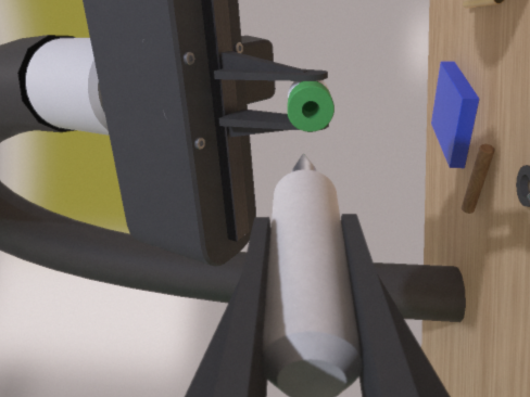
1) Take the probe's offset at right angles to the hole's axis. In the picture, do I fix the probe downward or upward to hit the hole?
Fix it downward in the picture.
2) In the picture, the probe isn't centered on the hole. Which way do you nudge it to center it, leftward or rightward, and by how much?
Rightward, 3 mm
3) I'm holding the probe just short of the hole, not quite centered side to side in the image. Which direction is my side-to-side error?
Leftward.
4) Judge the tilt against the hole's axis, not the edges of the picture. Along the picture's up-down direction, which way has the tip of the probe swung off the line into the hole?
Upward
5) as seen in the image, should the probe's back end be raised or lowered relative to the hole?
it should be raised.
